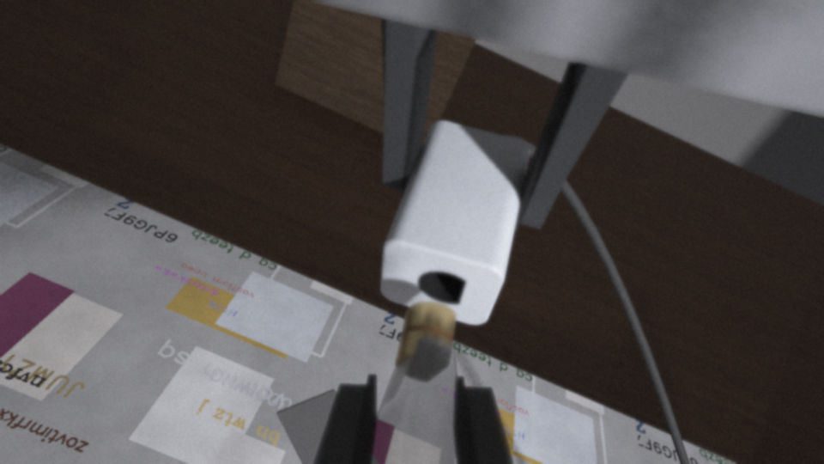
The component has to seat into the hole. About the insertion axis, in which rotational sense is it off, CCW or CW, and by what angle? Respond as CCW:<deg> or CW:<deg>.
CW:19.0
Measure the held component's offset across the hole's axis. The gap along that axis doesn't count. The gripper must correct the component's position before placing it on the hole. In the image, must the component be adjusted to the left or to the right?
To the right
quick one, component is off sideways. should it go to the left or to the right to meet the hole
to the right
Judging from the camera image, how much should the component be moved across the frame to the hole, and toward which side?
0.9 mm toward the right
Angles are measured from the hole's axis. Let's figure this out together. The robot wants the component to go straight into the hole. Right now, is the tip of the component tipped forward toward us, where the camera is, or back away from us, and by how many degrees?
Back away from us, 3.7 degrees.
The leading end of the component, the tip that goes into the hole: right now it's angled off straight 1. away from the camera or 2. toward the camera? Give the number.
1
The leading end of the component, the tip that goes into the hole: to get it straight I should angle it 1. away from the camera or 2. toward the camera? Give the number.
2
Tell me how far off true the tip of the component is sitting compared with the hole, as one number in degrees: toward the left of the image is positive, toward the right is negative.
5.2°
